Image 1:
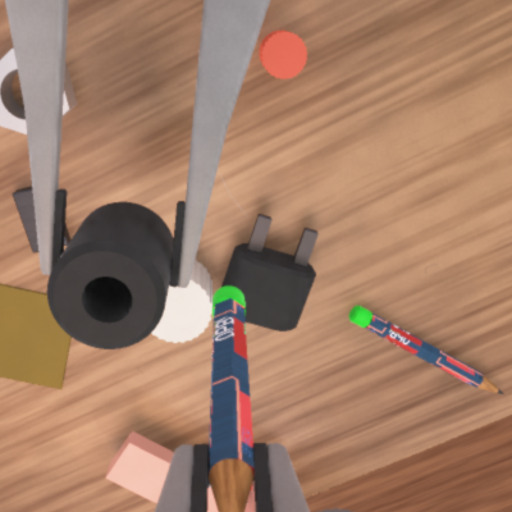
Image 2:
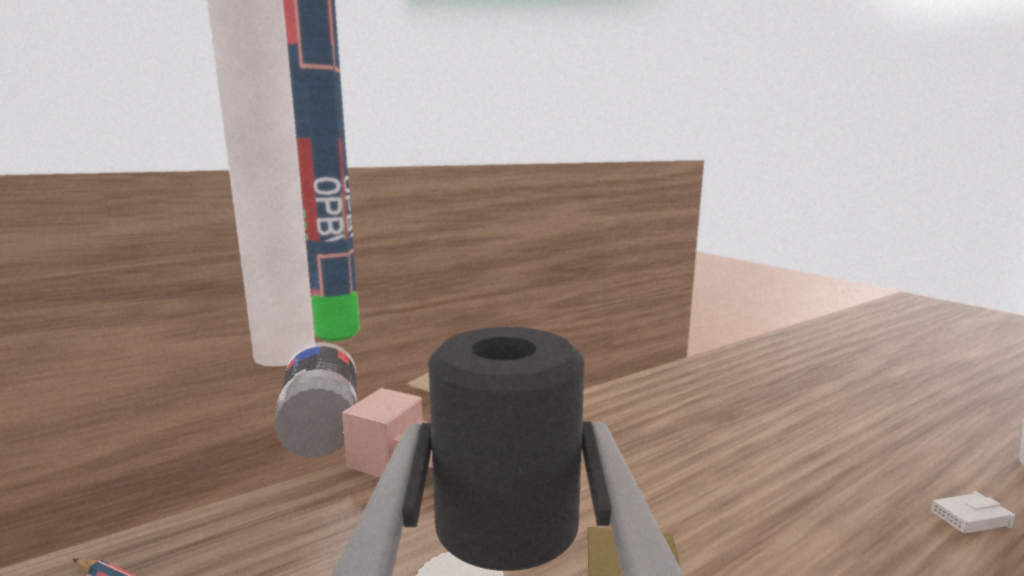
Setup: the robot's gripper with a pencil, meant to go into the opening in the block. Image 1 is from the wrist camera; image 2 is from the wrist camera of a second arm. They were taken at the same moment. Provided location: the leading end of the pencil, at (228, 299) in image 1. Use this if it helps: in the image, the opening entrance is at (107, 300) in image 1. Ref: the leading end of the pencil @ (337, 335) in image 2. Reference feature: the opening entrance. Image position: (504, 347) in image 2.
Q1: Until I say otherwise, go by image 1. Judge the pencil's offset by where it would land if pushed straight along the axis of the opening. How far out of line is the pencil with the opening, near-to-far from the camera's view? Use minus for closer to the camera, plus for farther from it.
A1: -9 mm
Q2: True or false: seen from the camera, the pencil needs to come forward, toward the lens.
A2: False
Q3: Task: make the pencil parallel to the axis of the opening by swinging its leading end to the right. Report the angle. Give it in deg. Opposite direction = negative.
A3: -0.2
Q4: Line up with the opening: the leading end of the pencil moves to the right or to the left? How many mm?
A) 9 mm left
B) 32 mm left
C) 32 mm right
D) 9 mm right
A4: B
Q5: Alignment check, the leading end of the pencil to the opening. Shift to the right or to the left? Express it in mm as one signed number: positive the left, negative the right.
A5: 32
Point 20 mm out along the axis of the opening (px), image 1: (94, 332)
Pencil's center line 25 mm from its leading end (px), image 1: (229, 340)
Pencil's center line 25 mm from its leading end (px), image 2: (327, 209)
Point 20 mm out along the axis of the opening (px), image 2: (503, 255)
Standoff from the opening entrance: 5 mm
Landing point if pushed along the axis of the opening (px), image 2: (339, 358)
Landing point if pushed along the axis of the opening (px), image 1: (228, 292)
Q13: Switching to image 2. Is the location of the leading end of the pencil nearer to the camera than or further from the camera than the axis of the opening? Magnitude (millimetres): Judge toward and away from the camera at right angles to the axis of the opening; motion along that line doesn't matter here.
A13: 0 mm
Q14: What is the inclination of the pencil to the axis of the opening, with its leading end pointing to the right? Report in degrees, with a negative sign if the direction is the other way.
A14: -0.1
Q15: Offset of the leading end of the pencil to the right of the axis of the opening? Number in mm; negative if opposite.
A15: -34
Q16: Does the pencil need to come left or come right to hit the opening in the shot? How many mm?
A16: Right, 34 mm
